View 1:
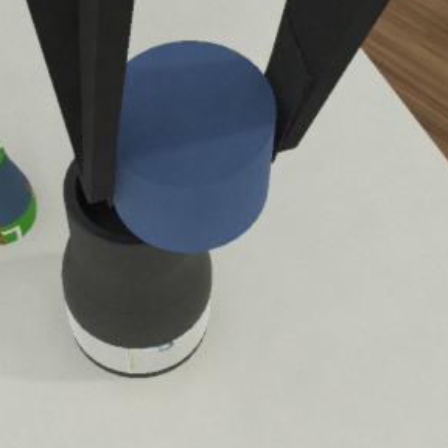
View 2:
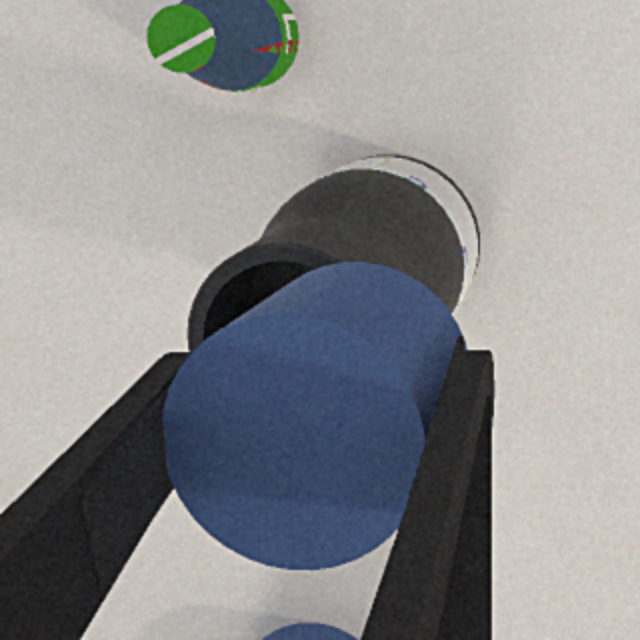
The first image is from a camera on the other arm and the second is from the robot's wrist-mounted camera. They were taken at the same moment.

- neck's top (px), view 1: (132, 185)
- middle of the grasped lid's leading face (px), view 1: (189, 184)
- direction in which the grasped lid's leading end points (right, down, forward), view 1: [0.08, 0.39, 0.92]
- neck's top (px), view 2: (285, 341)
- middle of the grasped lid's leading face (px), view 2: (361, 370)
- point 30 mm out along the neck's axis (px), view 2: (201, 420)
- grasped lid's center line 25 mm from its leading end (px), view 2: (298, 438)
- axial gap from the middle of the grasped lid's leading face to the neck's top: 1.1 mm
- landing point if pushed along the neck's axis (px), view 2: (363, 367)
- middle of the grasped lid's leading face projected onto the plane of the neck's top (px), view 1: (189, 186)
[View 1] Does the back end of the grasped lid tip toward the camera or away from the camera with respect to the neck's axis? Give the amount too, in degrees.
toward, 1 degree
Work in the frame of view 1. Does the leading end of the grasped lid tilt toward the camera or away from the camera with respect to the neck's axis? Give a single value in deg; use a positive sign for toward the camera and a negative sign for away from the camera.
-1
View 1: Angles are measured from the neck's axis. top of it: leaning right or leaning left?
left
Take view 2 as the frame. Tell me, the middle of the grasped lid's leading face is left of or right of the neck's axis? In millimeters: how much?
right, 12.1 mm
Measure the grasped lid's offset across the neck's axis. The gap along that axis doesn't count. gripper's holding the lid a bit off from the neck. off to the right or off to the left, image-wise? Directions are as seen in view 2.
to the right
